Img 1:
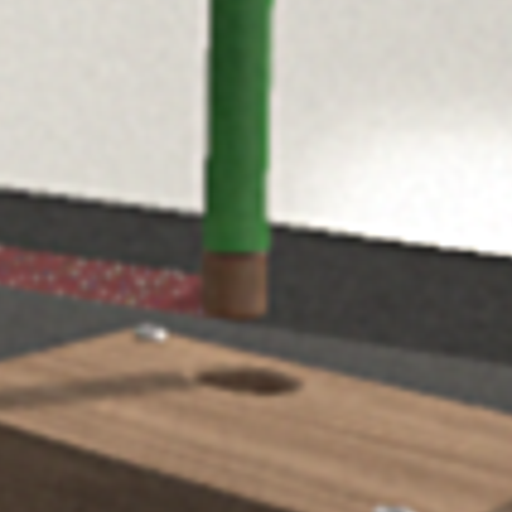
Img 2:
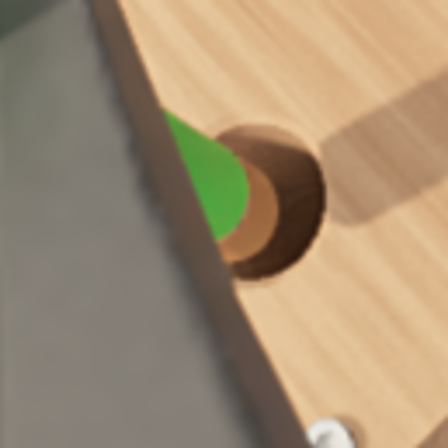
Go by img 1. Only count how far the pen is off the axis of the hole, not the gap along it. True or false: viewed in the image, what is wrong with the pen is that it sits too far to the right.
False
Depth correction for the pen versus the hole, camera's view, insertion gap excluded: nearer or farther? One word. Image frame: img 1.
nearer
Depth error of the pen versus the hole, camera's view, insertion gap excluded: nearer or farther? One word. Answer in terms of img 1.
farther
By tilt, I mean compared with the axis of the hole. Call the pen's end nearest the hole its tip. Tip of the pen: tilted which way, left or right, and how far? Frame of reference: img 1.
5° to the right
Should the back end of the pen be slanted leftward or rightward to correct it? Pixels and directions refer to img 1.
It should be slanted rightward.
